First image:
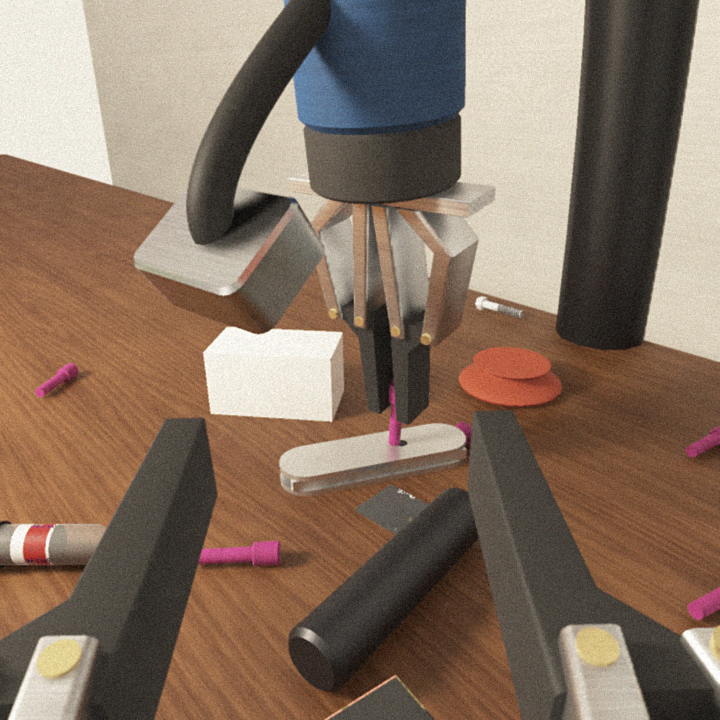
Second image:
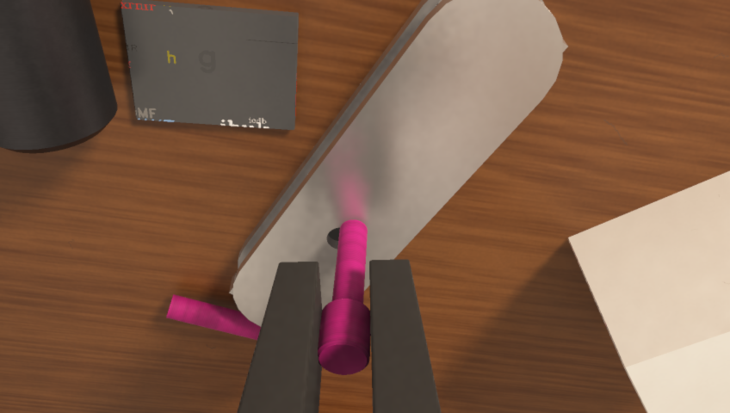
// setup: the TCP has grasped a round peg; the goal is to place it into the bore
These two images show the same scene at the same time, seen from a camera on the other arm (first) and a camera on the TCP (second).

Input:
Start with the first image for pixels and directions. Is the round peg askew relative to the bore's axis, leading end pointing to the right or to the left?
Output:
left
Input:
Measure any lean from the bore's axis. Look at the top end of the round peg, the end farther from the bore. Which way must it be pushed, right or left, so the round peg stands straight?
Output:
Left
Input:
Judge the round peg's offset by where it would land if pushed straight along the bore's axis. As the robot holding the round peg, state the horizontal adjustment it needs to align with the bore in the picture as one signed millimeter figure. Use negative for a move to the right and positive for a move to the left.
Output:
-3.7 mm
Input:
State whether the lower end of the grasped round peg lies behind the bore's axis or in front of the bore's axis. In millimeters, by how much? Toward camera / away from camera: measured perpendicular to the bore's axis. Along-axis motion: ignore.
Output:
in front, 0.5 mm
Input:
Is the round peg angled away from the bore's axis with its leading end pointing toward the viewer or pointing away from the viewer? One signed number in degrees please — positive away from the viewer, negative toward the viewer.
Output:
+1.4
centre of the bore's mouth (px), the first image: [401, 443]
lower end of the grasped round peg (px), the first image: [394, 442]
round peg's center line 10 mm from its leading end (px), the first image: [395, 425]
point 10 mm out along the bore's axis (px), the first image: [401, 425]
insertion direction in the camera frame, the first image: [0.01, 0.91, 0.41]
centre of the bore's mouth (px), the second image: [341, 238]
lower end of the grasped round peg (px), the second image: [353, 230]
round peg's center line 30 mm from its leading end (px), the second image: [344, 339]
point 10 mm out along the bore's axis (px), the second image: [340, 270]
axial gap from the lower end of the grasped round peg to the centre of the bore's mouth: 0.4 mm
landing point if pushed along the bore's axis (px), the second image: [353, 229]
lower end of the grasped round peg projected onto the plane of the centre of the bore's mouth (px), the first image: [394, 443]
